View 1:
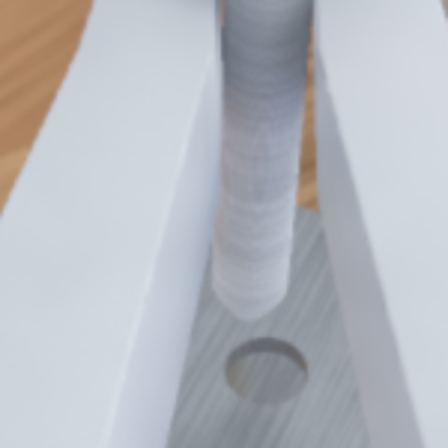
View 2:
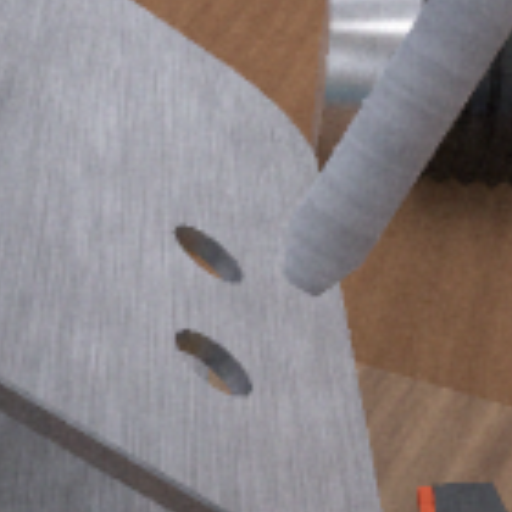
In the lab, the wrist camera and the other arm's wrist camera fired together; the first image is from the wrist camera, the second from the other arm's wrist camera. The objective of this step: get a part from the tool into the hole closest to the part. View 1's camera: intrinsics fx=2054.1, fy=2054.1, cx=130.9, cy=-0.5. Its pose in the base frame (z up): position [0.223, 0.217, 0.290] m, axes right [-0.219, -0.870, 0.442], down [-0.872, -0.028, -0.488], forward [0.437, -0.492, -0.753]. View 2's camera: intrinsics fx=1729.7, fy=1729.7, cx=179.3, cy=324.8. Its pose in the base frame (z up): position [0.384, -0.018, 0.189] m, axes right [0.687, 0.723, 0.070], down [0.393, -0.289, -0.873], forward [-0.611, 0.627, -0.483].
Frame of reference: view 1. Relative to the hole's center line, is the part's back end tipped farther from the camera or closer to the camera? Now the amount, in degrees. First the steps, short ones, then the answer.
If it were straight, the part would be seen about 39° from end-on
It's seen about 30° from end-on
Its back end leans 39 - 30 = 9° closer to the camera, so its leading end points farther from the camera
=> 9 degrees closer
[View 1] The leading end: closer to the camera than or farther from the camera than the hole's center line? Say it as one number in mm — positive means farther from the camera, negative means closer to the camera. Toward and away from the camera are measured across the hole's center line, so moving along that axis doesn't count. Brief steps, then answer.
View 1: leading end at (248, 303), hole at (266, 370)
View 2: leading end at (300, 284), hole at (213, 363)
Let g be the gap along the axis, d the offset away from view 1's camera, and s the offset to the right in view 1
s ≈ -2.0 mm
In view 1 it looks 7.1 mm out along the axis: 0.61 g + 0.79 d + 0.01 s = 7.1
In view 2 it looks 11.1 mm out along the axis: 0.92 g - 0.29 d - 0.27 s = 11.1
Solving: g = 11.5 mm, d = 0.1 mm
=> 0.1
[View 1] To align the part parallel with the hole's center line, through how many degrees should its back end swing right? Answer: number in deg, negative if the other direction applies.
-2
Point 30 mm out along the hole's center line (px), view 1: (268, 188)
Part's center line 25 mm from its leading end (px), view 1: (256, 176)
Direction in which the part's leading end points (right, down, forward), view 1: [0.01, 0.62, 0.79]
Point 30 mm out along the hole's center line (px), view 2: (409, 131)
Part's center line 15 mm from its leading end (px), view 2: (383, 151)
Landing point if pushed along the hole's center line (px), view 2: (228, 368)
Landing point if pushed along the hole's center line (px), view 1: (248, 369)
